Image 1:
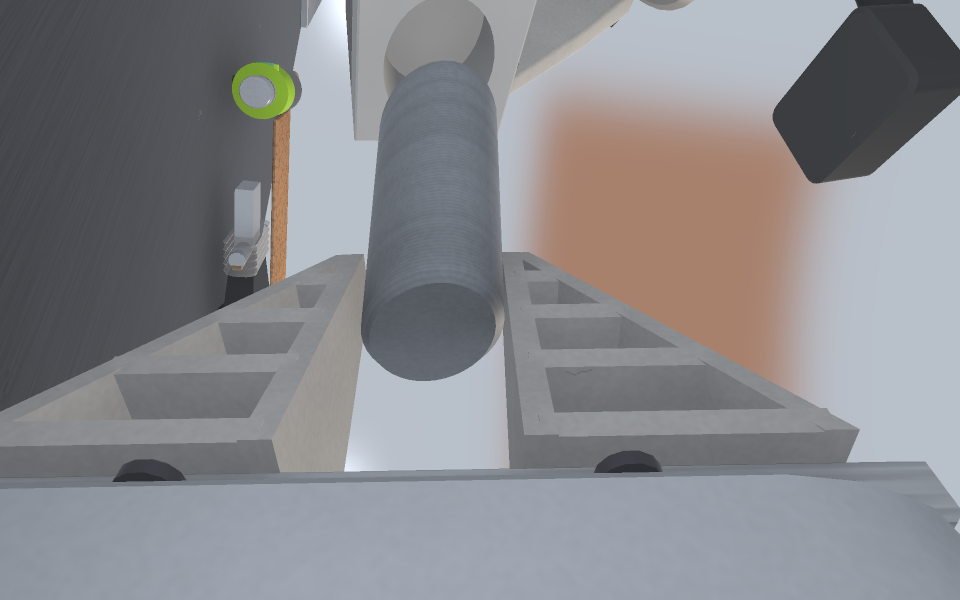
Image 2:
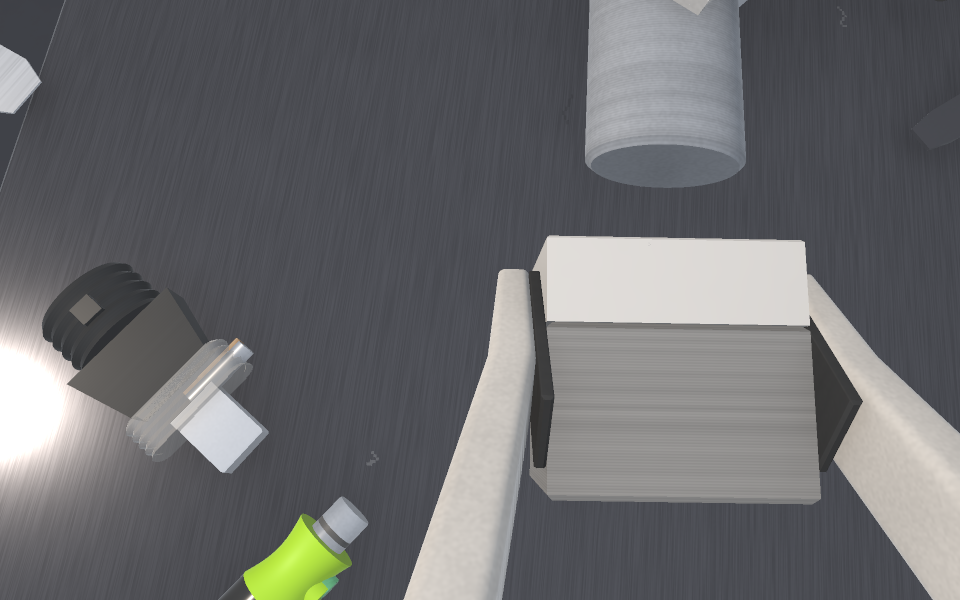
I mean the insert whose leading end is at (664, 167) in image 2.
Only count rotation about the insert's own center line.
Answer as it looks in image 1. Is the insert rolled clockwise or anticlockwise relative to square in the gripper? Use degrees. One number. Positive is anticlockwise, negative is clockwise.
-12.8
